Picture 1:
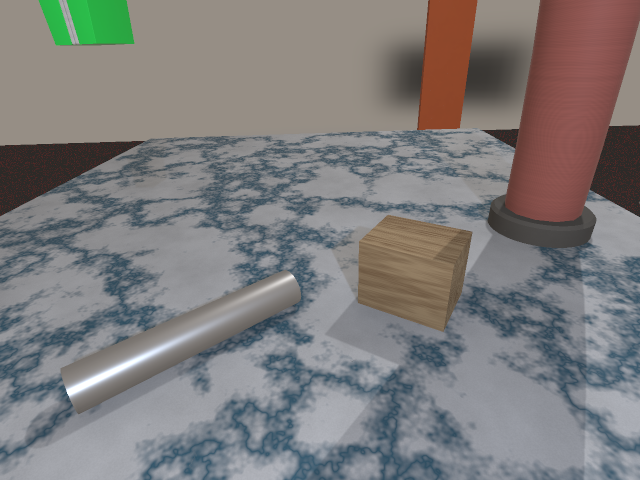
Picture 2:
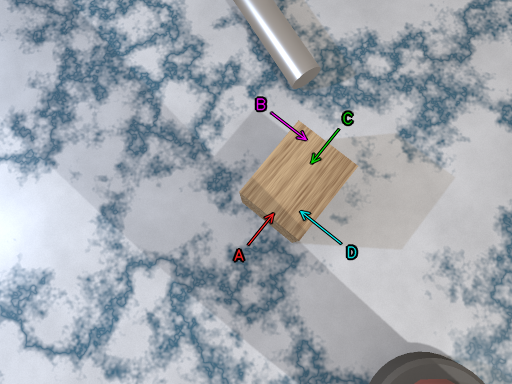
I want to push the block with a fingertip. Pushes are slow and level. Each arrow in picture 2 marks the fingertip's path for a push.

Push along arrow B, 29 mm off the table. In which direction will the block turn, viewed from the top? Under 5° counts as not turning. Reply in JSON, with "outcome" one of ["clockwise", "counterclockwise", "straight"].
{"outcome": "clockwise"}
